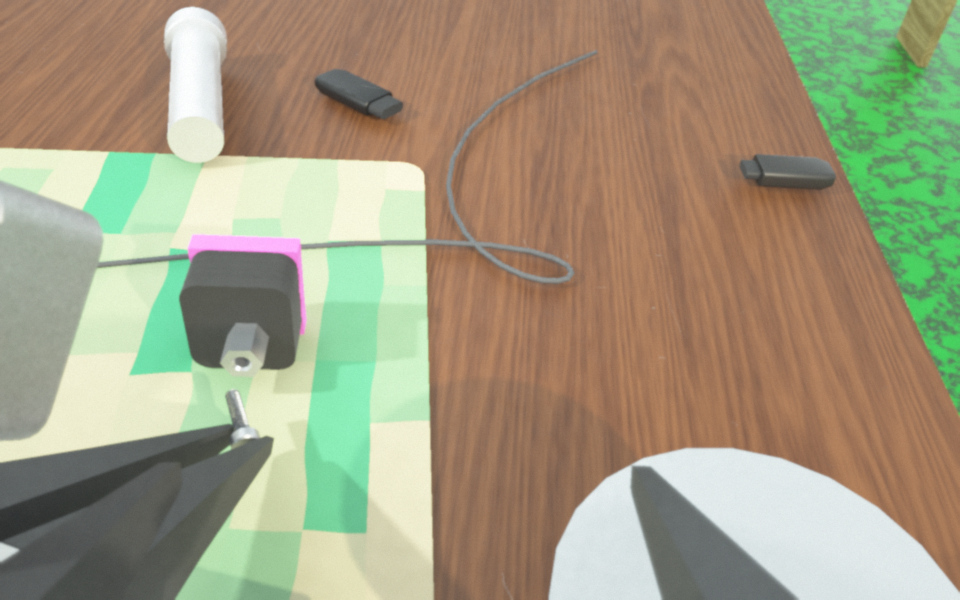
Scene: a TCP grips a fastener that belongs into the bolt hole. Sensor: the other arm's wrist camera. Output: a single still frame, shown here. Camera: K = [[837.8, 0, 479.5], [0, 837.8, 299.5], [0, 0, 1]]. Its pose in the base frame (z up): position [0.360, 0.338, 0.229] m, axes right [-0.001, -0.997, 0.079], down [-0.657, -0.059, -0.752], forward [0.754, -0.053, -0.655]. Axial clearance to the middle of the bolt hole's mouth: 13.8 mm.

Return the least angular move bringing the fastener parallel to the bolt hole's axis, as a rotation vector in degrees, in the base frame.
[0, -1, -21]
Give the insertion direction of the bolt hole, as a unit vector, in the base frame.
[1.00, 0.04, 0.00]
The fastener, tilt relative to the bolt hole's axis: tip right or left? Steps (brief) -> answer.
Tip at x=232, y=394
20 mm back along its center line: x=244, y=437
If it were straight, that would be at x=220, y=441
The difference has a component of 22.3 px right
At about 3.27 px/mm, that's 22.3 / 3.27 = 6.8 mm
Its rear end leans asin(6.8 / 20) = 20° that way, so its tip points left
Final answer: Left
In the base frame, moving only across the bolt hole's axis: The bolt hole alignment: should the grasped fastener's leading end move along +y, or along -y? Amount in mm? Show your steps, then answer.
Move right ≈ 0.7 mm, along [0.04, -0.96, -0.26]
Move to the far side ≈ -0.4 mm, along [-0.01, 0.26, -0.97]
y: 0.7 × -0.96 + -0.4 × 0.26 = -0.8 mm
Final answer: 0.8 mm -y
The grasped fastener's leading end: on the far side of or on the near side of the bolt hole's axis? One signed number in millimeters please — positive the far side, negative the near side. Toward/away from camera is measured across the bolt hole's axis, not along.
0.4
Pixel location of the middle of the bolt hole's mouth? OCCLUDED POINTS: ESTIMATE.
x=241, y=364
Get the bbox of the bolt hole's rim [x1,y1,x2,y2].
[233, 358, 249, 369]
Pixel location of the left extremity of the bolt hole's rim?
x=233, y=362
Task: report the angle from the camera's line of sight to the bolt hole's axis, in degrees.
47
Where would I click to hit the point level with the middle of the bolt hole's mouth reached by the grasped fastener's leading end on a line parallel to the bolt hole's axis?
x=239, y=364
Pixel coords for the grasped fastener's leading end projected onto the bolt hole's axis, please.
x=234, y=393
